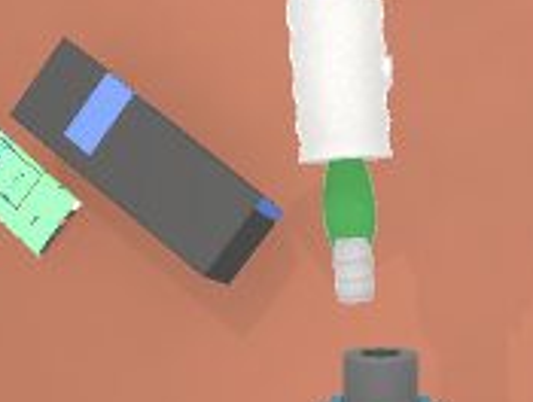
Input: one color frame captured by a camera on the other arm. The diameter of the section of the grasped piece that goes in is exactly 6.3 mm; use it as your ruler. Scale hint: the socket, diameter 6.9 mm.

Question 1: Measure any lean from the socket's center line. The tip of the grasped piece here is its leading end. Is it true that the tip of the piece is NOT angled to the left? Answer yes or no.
yes
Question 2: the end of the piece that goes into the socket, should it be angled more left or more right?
left
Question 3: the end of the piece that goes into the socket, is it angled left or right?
right
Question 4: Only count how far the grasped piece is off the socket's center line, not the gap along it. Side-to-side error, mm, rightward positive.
-4 mm
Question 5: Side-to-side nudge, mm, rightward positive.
4 mm
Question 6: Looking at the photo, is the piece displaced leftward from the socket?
Yes
